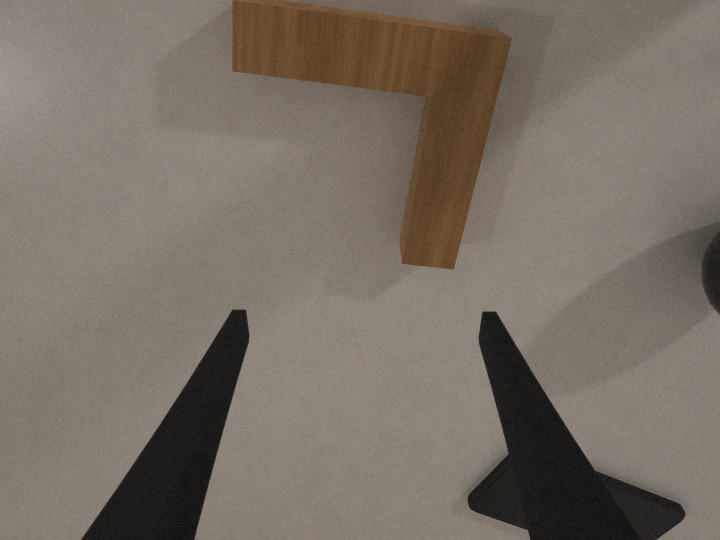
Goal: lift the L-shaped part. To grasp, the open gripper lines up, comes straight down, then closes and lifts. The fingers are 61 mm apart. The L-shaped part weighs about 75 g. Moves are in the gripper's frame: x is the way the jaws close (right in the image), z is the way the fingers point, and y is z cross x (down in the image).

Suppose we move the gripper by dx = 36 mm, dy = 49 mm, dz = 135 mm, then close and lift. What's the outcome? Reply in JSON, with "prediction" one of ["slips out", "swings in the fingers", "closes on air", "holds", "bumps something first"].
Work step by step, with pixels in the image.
Open fingertips: (375, 243) and (491, 244)
Their height above the table: 8 mm
Way in: clear.
The fingers overlap it by 17 mm from their tips.
Width at the pads: 27 mm
Once gripped, the pads press on it head-on.
Weight: about 75 g
Center of mass: (402, 110), 74 mm horizontally from the middle of where it's gripped
The pads can hold that.
Answer: {"prediction": "holds"}
